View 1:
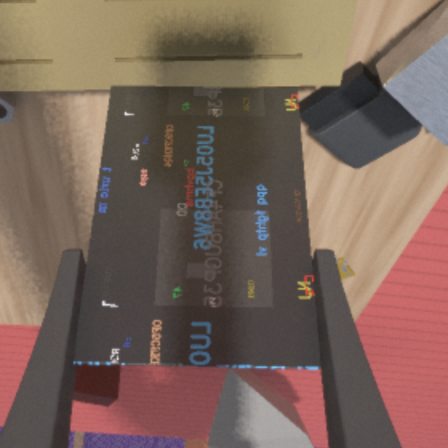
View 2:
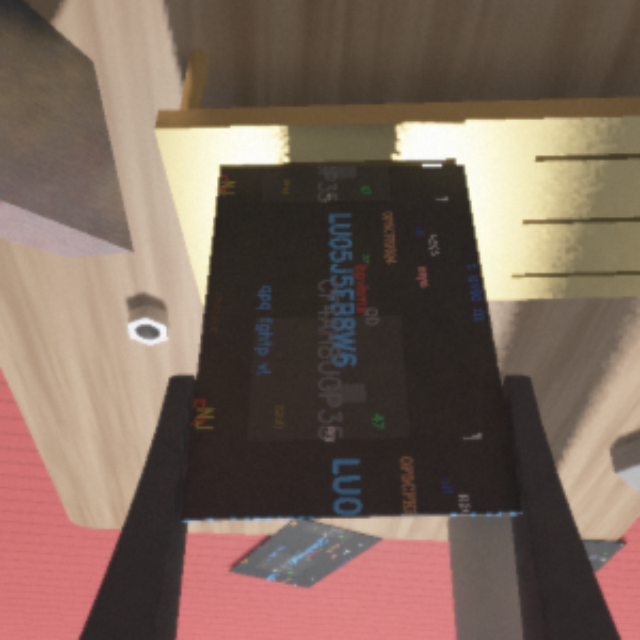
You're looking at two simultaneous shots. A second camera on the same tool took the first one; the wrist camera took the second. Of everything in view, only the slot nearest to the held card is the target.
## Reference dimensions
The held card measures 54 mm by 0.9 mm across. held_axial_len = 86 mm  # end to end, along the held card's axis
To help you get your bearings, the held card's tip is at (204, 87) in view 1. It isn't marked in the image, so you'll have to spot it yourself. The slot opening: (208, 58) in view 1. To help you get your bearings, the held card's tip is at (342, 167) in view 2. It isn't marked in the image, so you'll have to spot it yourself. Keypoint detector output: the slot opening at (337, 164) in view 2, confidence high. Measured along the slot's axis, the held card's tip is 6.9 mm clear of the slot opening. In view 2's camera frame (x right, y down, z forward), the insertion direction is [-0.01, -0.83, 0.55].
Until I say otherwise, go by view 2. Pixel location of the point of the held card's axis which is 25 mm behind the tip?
(344, 247)
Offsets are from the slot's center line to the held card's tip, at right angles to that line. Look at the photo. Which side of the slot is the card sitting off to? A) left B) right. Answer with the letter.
B
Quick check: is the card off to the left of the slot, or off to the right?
It's off to the right.
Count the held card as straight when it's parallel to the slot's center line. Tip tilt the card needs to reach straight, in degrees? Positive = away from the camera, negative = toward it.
-2°
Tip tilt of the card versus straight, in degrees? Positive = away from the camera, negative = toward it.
+2°
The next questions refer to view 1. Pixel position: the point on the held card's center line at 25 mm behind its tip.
(202, 153)
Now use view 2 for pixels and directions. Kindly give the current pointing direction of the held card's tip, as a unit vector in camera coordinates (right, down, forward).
[-0.02, -0.82, 0.58]
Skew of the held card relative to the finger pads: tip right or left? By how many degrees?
left, 1 degree
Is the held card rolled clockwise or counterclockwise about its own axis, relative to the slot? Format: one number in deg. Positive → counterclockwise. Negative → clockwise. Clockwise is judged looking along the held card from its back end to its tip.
-2
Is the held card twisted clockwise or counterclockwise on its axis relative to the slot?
clockwise
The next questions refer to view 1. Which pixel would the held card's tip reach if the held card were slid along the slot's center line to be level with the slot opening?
(204, 71)
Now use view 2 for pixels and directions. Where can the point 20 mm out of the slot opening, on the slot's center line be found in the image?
(337, 226)
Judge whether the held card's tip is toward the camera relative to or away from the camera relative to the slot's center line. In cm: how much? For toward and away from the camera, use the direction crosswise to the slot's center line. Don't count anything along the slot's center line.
toward, 0.48 cm
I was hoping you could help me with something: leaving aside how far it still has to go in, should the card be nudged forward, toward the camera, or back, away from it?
back
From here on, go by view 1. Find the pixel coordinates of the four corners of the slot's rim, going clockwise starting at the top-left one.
(116, 57), (301, 53), (300, 58), (116, 62)
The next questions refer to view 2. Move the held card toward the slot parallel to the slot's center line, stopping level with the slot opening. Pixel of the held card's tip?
(342, 146)
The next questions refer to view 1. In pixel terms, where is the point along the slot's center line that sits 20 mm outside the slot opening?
(208, 106)
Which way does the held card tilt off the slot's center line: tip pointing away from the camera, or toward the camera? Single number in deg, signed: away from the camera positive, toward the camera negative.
-2
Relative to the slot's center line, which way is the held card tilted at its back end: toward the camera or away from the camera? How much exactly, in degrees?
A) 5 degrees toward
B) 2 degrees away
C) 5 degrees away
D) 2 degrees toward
B
